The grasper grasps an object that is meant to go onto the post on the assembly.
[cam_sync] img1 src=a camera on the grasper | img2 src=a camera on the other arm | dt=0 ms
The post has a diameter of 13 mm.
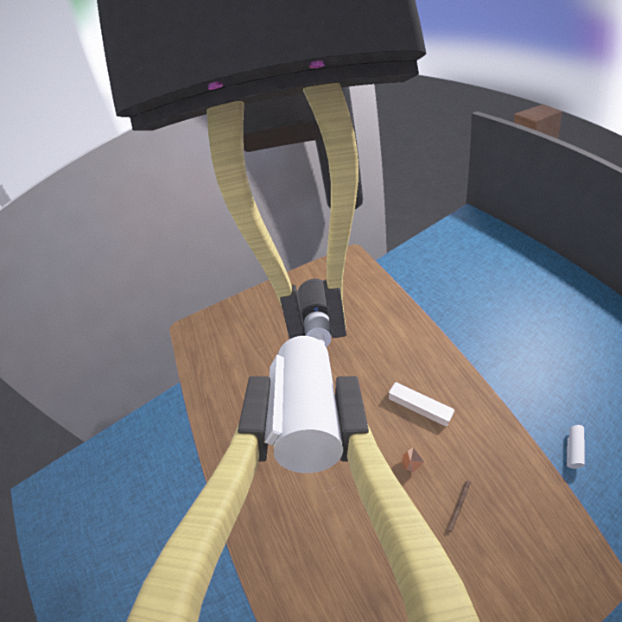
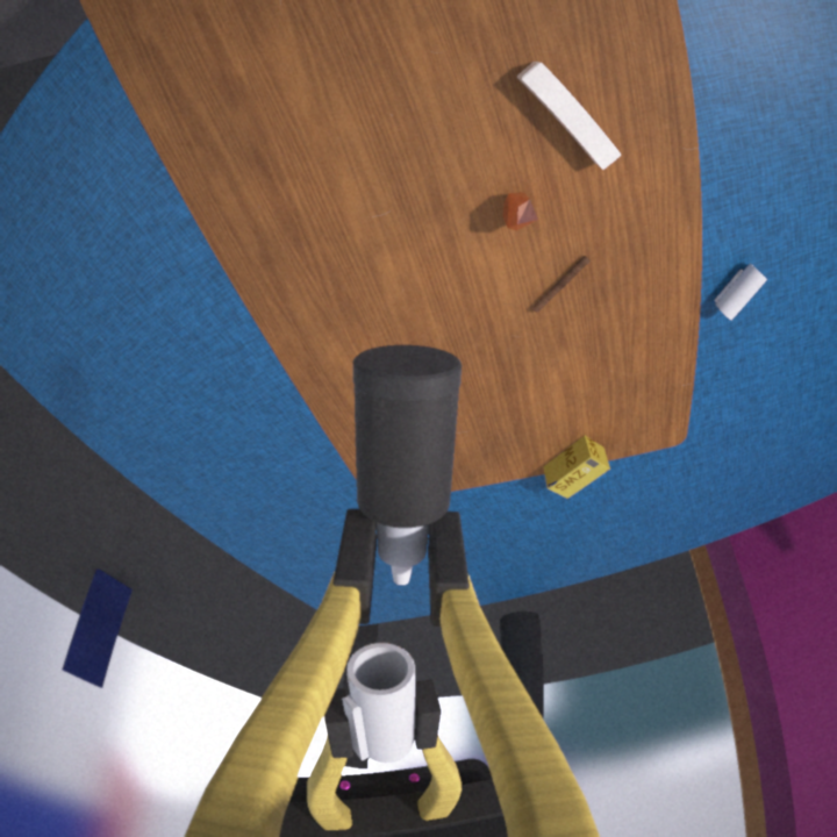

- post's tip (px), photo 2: (401, 579)
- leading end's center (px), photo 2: (380, 668)
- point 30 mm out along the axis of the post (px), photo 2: (399, 650)
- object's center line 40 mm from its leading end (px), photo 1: (307, 439)
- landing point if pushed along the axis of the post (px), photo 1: (303, 327)
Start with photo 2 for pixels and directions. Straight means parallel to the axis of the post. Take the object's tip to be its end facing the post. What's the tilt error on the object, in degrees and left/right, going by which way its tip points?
2° left
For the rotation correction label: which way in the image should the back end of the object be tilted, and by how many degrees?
Left, 2°
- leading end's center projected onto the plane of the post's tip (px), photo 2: (379, 615)
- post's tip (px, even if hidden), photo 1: (319, 350)
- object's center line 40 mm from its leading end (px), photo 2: (386, 734)
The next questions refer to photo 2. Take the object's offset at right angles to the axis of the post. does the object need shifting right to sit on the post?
yes
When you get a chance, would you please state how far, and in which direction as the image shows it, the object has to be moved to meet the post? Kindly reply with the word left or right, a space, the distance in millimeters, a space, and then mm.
right 5.1 mm
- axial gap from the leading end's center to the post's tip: 21.7 mm
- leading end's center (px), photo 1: (303, 356)
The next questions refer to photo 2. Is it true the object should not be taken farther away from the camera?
No
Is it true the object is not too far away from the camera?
Yes
